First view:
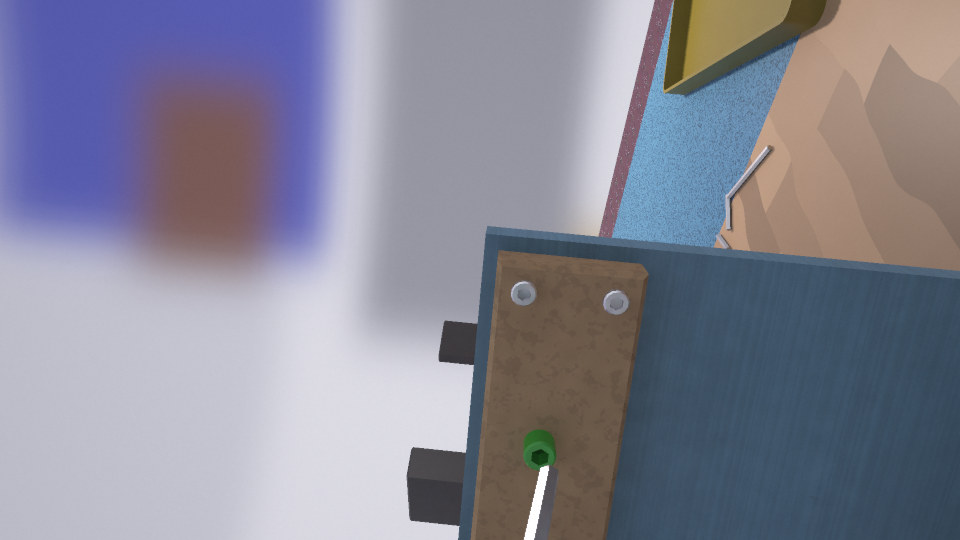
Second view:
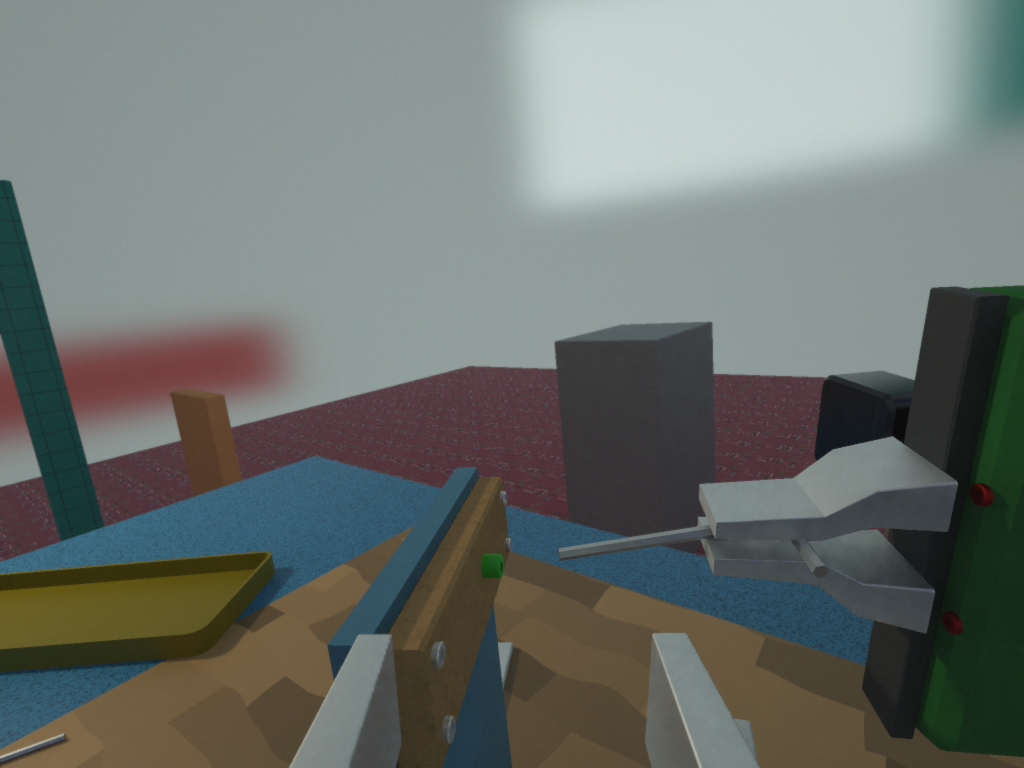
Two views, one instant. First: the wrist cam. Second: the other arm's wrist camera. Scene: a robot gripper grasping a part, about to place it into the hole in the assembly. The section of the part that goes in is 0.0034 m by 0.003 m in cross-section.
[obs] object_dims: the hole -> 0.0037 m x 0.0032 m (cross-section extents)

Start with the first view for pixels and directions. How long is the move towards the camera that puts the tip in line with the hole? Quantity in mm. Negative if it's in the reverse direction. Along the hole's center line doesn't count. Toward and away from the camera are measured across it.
-6.4

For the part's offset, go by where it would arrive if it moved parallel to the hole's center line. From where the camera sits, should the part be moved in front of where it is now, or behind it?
behind

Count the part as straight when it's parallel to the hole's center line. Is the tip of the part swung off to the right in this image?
Yes.

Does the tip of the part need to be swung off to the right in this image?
No.

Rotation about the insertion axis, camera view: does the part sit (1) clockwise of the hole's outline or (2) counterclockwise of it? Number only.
2

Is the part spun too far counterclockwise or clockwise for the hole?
Counterclockwise

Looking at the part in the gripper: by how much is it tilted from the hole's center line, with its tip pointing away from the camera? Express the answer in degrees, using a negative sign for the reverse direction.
2
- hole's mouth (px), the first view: (539, 457)
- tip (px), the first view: (549, 472)
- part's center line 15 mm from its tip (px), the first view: (538, 527)
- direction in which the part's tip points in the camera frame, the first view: [0.21, -0.24, 0.95]
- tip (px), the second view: (559, 554)
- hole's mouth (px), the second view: (501, 566)
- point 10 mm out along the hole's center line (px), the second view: (537, 566)
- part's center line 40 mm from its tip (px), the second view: (705, 532)
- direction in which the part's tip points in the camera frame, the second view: [-0.96, 0.22, 0.20]
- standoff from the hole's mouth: 15.5 mm
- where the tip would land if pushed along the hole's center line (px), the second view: (506, 554)
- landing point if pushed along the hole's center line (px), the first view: (545, 427)

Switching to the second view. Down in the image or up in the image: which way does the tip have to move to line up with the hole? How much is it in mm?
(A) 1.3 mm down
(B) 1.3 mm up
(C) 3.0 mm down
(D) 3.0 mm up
C

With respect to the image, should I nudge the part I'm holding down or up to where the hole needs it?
down

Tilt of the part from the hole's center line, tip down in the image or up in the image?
down
